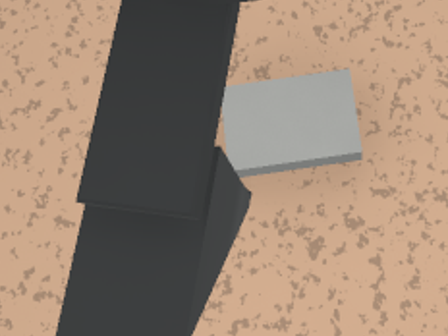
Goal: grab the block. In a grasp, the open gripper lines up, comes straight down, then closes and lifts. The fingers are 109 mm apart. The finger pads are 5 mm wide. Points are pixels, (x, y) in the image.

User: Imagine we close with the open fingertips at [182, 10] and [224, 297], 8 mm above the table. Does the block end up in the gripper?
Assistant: No
